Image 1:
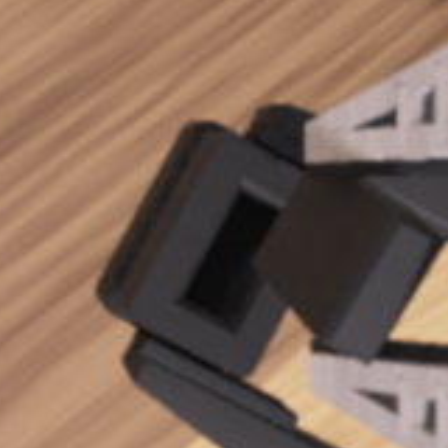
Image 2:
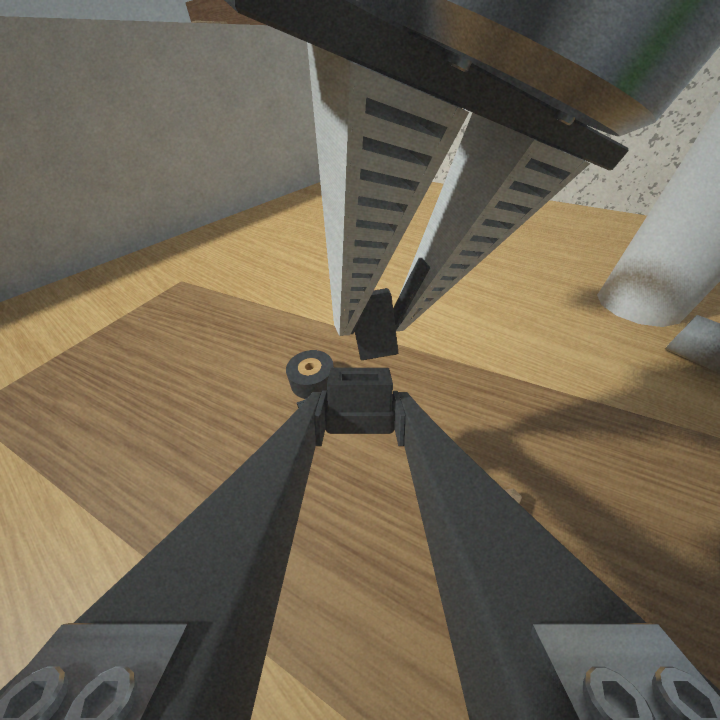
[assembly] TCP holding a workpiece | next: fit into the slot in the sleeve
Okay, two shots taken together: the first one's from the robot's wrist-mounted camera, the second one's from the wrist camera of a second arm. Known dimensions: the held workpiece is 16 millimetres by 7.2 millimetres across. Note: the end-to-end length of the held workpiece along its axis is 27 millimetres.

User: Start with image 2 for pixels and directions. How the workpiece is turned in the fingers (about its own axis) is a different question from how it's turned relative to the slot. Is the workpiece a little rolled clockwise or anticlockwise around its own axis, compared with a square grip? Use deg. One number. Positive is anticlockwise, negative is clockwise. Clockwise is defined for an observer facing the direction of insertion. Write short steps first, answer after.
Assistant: Across its tip, its midline runs from (362, 357) to (395, 351)
Square in the fingers, that would run from (364, 360) to (392, 348)
So it's rolled about 27° clockwise
Final answer: -27

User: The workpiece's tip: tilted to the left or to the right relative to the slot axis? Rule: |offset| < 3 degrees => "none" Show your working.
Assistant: Tip at (378, 354)
20 mm back along its center line: (371, 310)
If it were straight, that would be at (380, 307)
The difference has a component of 8.5 px to the left
At about 2.54 px/mm, that's 8.5 / 2.54 = 3.3 mm
Its back end leans asin(3.3 / 20) = 9° that way, so its tip points to the right
Final answer: right

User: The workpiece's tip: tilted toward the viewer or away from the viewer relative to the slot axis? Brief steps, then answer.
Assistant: If it were straight, the workpiece would be seen about 70° from end-on
It's seen about 60° from end-on
Its back end leans 70 - 60 = 10° toward the viewer, so its tip points away from the viewer
Final answer: away

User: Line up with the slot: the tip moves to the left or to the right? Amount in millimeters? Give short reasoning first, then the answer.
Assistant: Tip at (378, 354), slot at (359, 375)
Gap along the axis ≈ 10.9 mm
Pushed straight in, it lands at (378, 377)
Its miss has a component of 18.4 px to the right
Scale that way ≈ 2.27 px/mm
Offset = 18.4 / 2.27 = 8.1 mm
Final answer: left, 8.1 mm

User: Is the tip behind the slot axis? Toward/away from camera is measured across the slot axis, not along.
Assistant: no

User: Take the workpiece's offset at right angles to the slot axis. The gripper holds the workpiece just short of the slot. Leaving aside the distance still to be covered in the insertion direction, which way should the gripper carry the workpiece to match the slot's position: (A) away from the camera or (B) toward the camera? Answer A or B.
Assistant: A

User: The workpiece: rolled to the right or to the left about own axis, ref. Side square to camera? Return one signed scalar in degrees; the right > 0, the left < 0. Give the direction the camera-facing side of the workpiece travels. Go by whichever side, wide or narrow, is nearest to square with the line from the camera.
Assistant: 1
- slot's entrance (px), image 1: (238, 256)
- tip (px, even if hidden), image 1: (305, 217)
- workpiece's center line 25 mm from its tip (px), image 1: (380, 287)
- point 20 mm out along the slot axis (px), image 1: (277, 274)
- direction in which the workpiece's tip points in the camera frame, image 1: [-0.30, -0.32, 0.90]
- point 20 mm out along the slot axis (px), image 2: (359, 332)
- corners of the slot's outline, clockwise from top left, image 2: (341, 372), (378, 372), (379, 379), (340, 379)
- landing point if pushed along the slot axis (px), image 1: (282, 211)
